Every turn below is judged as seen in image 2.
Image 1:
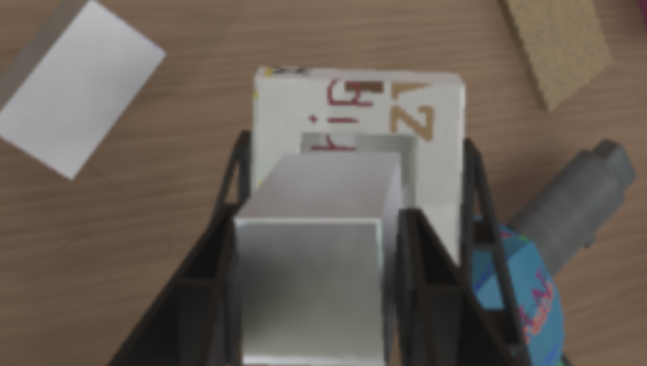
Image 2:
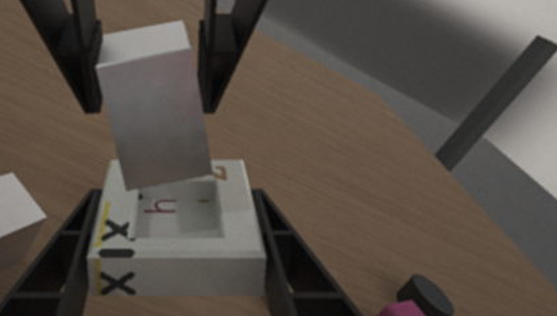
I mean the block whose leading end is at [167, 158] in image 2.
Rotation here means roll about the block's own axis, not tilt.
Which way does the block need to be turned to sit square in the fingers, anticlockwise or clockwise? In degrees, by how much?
clockwise, 5°
